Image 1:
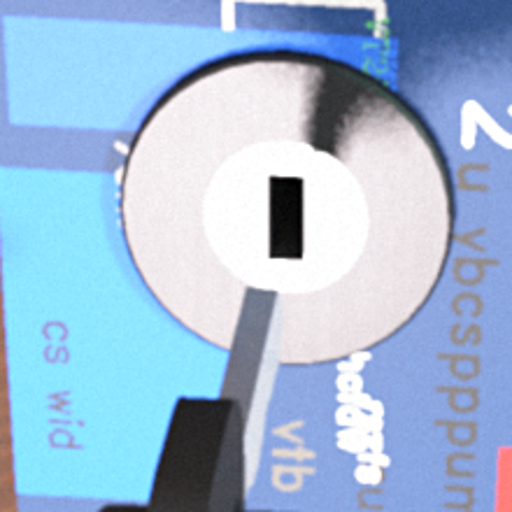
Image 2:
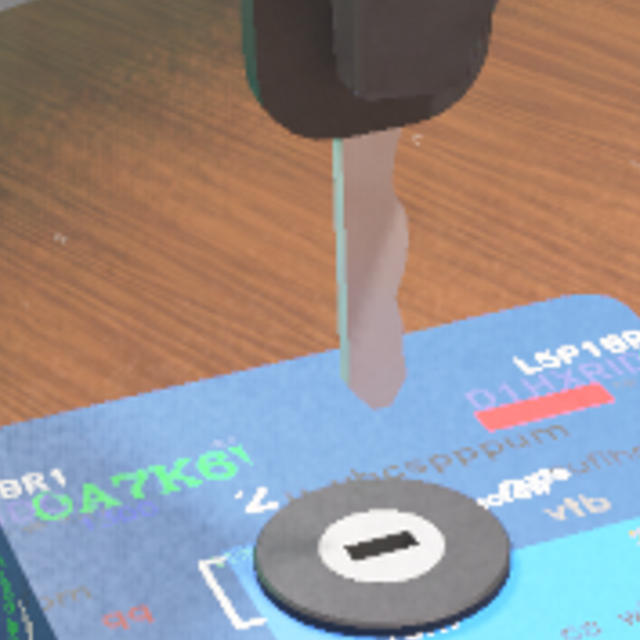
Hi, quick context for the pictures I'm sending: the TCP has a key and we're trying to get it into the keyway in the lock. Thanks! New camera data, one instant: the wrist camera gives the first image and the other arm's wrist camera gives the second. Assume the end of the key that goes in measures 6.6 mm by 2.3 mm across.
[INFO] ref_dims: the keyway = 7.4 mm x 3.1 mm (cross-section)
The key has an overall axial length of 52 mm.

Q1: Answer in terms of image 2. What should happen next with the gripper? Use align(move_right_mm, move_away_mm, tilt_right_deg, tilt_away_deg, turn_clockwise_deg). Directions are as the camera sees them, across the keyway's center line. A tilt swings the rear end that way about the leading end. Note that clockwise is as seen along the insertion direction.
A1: align(0.1, -0.2, 0, 0, 0)
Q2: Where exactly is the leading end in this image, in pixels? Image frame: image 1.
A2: (266, 311)
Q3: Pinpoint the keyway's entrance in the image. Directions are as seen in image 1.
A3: (286, 217)
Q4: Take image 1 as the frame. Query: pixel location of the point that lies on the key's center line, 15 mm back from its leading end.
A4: (244, 407)
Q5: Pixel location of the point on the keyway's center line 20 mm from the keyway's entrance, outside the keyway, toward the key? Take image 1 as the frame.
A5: (259, 330)
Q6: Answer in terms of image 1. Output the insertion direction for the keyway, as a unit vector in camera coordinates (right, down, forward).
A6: [0.00, -0.53, 0.85]
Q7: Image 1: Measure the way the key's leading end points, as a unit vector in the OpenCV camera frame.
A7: [0.00, -0.53, 0.85]
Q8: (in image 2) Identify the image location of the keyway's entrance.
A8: (381, 546)
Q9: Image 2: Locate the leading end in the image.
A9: (377, 402)
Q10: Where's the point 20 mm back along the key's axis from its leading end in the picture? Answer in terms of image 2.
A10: (372, 217)
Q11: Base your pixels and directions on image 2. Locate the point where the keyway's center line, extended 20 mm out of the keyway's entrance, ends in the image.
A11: (377, 375)
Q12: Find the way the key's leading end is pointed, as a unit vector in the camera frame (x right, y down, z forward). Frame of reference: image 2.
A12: [0.05, 0.84, 0.53]
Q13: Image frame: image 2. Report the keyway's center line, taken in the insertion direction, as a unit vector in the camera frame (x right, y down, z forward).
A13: [0.05, 0.84, 0.53]
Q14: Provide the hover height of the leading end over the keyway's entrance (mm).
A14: 16.8
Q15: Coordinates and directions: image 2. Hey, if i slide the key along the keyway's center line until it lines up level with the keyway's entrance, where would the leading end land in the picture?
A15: (380, 545)
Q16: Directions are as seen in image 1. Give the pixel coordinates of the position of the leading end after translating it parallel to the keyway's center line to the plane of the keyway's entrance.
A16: (288, 218)
